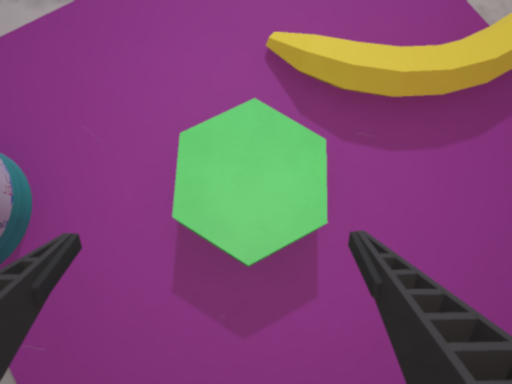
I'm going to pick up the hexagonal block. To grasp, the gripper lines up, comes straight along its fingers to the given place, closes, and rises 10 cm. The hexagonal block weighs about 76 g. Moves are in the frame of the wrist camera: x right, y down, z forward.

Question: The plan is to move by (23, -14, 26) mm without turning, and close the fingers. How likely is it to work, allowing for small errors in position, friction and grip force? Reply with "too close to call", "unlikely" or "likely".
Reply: too close to call
